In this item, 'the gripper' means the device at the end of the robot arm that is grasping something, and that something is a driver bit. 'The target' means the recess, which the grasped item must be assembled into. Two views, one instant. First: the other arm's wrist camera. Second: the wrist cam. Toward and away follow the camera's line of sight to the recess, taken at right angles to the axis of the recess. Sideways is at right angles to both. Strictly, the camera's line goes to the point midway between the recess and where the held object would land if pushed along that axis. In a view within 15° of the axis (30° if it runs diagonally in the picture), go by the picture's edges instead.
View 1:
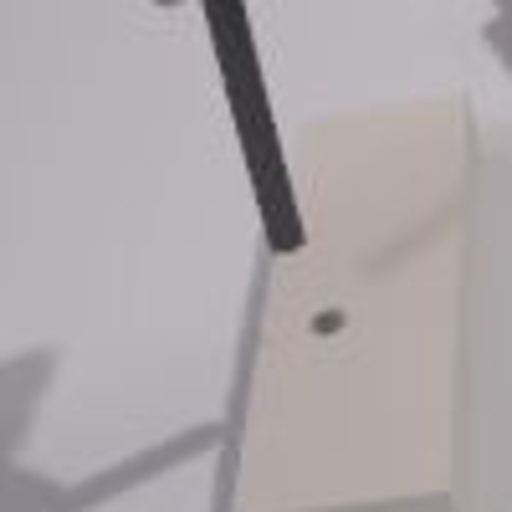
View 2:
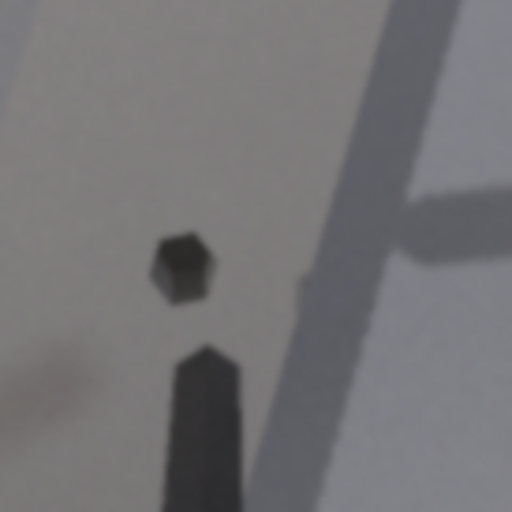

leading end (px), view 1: (287, 243)
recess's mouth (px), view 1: (328, 321)
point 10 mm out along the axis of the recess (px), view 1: (309, 265)
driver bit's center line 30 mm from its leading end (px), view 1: (235, 50)
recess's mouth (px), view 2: (183, 268)
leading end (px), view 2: (207, 384)
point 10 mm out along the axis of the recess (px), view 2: (182, 324)
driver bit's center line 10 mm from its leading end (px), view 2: (205, 458)
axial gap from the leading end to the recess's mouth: 12.4 mm
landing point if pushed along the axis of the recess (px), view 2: (205, 309)
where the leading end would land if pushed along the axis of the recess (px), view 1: (311, 314)
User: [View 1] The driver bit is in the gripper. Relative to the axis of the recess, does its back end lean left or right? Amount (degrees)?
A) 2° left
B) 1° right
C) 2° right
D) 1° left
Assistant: C
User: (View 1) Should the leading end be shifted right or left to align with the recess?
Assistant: right
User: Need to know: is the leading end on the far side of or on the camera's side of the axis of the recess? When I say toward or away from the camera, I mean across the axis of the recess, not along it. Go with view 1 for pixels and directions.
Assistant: far side
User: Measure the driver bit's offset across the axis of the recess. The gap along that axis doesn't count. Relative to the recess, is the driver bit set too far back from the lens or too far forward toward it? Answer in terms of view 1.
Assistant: Too far back from the lens, 2.8 mm.
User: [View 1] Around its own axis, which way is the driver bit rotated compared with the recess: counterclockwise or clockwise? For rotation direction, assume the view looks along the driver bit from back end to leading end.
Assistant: counterclockwise
